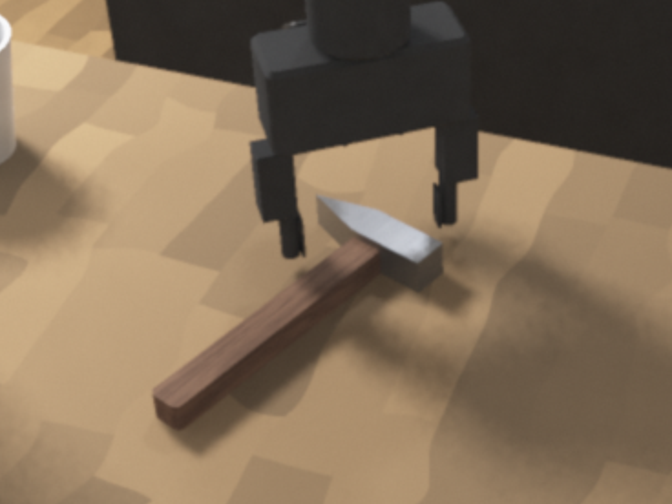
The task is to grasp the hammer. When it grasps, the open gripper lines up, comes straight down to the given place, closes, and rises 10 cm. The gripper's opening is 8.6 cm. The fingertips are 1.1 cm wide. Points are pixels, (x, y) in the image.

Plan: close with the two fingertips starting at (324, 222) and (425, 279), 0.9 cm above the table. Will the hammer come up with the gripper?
No
